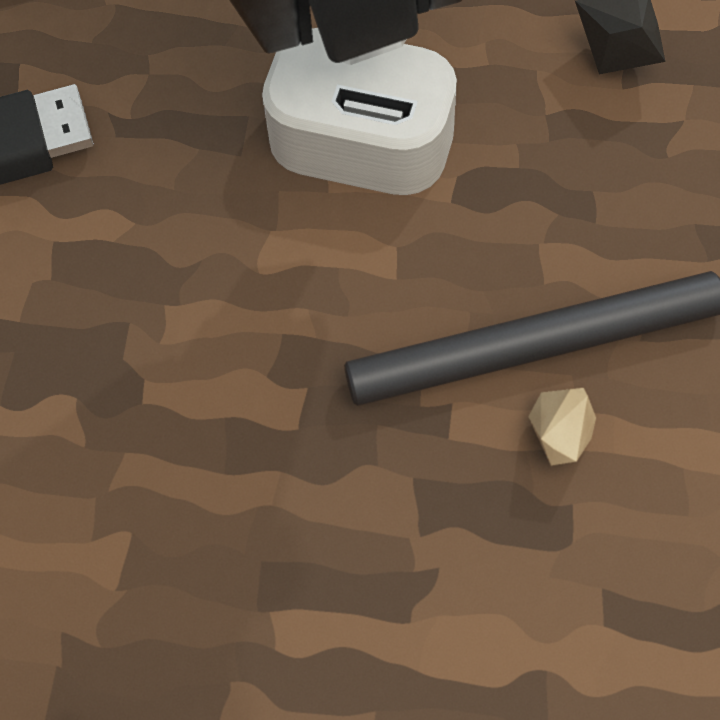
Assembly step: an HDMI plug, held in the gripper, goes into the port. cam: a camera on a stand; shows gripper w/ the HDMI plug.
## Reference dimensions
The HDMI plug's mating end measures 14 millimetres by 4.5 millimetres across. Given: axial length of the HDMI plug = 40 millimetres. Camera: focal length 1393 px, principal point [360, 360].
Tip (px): [372, 44]
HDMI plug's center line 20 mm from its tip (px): [364, 8]
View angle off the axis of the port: 36.4°
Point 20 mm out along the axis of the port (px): [370, 37]
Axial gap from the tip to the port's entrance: 15.5 mm
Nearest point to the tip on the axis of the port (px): [371, 54]
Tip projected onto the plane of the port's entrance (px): [374, 97]
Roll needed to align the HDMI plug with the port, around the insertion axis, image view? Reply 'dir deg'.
cw 32.9
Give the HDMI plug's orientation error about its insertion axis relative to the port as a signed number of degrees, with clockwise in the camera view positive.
-32.9°
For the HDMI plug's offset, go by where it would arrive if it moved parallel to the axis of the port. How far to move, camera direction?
2.0 mm toward the camera.
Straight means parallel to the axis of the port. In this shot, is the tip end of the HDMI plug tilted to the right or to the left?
It's tilted to the right.
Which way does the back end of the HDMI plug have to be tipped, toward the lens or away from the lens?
Away from the lens
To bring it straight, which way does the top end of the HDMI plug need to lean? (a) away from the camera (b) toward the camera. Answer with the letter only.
a
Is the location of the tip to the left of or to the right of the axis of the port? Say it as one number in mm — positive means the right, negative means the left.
0.3
